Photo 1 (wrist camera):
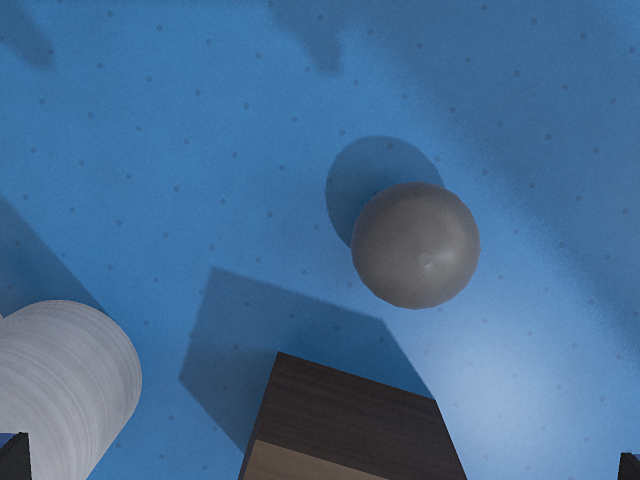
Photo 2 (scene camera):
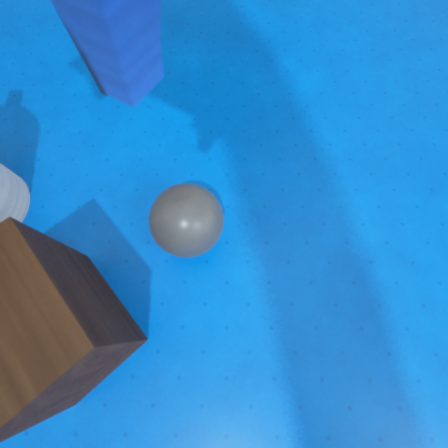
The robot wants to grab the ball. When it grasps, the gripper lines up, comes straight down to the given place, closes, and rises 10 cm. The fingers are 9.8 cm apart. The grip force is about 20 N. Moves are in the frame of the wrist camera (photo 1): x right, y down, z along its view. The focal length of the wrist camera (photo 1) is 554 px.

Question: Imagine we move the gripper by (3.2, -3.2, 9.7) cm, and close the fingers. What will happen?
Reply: It slips out of the fingers as they lift.
